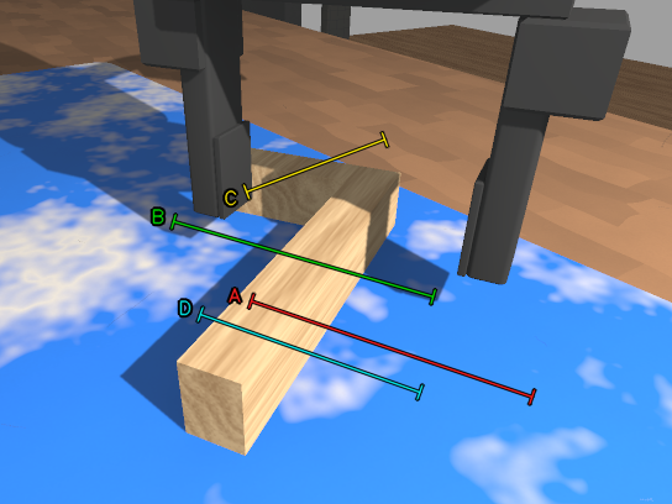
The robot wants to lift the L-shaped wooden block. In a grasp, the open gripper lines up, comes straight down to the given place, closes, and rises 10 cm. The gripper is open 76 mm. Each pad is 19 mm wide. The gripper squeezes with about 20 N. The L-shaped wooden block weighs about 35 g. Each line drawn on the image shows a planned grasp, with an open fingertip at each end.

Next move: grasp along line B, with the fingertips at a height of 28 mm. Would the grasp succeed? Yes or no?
No
